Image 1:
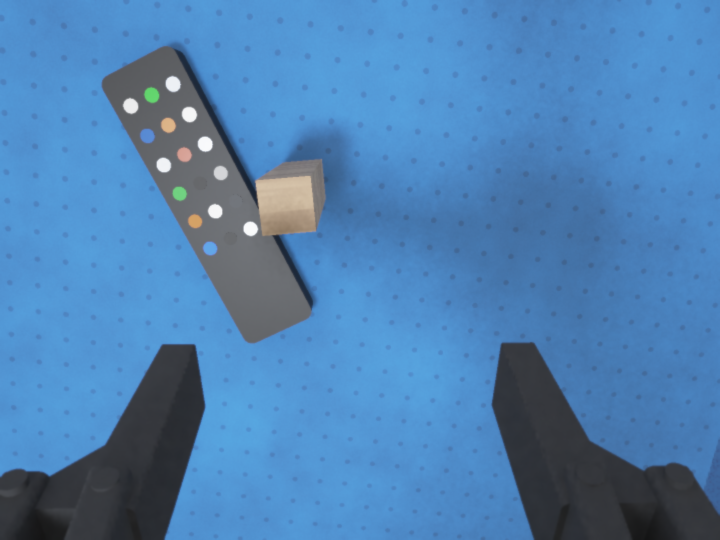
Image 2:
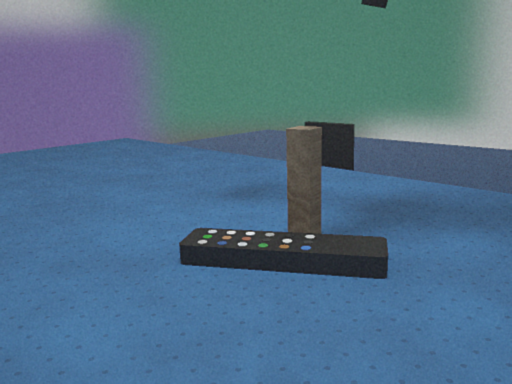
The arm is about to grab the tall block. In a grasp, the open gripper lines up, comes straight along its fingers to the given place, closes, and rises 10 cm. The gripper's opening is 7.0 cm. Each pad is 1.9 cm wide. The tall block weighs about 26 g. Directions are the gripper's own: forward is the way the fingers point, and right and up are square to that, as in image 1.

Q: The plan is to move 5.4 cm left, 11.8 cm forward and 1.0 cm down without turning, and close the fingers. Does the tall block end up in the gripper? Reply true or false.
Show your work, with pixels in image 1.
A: Open fingertips: (135, 212) and (302, 212)
Their height above the table: 7.5 cm
Way in: a finger hits the tall block at (298, 232).
Answer: false

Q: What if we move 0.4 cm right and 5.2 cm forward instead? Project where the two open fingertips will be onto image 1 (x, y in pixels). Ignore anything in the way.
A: (250, 269) and (472, 268)

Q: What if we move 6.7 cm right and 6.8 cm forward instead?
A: (443, 246) and (647, 245)

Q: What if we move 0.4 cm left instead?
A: (183, 377) and (478, 375)

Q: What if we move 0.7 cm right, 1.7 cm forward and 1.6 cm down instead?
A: (246, 380) and (499, 379)

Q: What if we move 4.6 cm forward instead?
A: (234, 278) and (462, 277)

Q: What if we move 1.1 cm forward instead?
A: (210, 348) and (486, 347)

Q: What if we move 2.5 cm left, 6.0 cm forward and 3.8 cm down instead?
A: (181, 351) and (377, 350)

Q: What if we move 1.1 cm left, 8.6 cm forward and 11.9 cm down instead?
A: (249, 458) and (400, 456)
